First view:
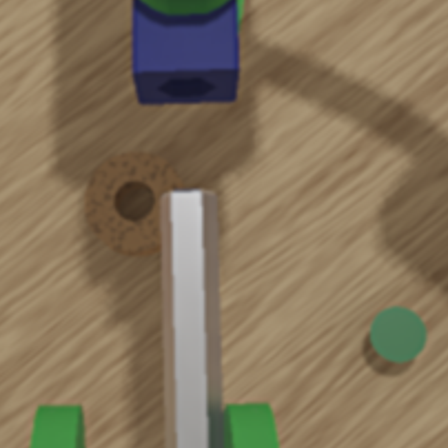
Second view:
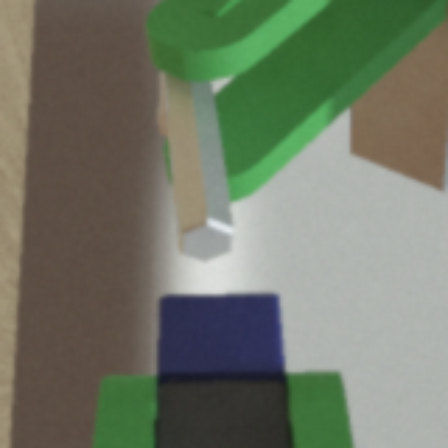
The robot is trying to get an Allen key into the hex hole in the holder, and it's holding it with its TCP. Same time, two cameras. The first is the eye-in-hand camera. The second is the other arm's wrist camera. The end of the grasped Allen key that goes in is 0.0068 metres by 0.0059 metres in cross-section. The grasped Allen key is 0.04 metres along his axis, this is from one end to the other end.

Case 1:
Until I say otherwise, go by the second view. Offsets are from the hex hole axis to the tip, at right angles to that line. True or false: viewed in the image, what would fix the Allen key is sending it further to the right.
True
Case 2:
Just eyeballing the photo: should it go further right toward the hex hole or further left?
It should go further right.
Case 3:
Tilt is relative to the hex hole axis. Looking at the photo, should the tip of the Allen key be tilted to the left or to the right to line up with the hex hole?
To the left.
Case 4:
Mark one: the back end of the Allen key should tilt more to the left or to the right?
right
